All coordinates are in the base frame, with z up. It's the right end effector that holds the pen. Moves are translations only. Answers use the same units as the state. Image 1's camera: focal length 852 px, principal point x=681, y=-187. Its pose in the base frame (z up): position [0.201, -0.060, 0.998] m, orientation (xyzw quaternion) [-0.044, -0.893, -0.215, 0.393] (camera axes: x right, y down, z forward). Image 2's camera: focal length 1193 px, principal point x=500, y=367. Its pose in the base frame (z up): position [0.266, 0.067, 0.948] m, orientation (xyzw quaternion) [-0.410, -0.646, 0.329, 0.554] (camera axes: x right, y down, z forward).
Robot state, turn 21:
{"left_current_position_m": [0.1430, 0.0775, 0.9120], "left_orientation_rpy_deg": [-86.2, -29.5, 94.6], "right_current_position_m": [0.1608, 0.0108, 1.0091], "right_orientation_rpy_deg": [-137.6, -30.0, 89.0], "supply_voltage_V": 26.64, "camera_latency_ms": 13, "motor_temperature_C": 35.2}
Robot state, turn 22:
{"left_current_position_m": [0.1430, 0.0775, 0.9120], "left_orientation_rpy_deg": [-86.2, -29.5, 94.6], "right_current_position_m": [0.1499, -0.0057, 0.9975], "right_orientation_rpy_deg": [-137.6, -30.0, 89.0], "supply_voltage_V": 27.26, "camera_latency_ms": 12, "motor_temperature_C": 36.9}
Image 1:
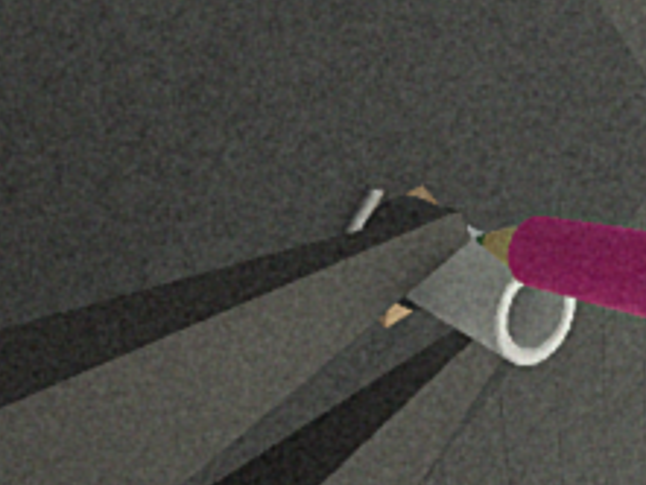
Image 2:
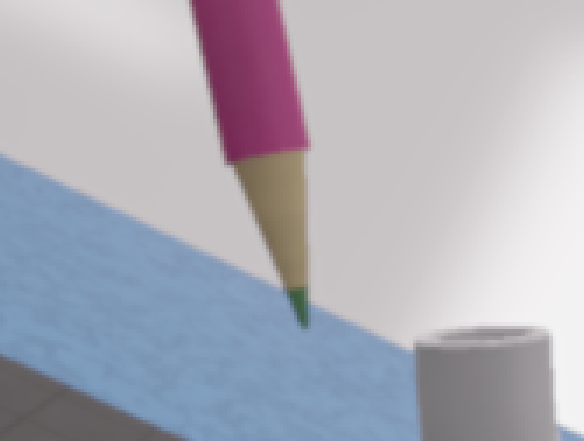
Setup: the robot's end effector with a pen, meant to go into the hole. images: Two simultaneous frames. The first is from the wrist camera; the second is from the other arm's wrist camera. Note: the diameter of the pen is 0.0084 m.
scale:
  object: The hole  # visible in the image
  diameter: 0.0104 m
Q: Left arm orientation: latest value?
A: [-86.2, -29.5, 94.6]

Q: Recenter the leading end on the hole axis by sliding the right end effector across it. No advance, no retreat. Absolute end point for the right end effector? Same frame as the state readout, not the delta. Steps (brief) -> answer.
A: Now at [0.1499, -0.0057, 0.9975]
Move by [-0.0063, 0.0146, 0.0084]
x: 0.1499 - 0.0063 = 0.1436
y: -0.0057 + 0.0146 = 0.0089
z: 0.9975 + 0.0084 = 1.0059
So: [0.1436, 0.0089, 1.0059]

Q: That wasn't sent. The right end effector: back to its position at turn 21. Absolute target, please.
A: [0.1608, 0.0108, 1.0091]

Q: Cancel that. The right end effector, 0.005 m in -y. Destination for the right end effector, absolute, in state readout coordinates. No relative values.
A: [0.1499, -0.0107, 0.9975]
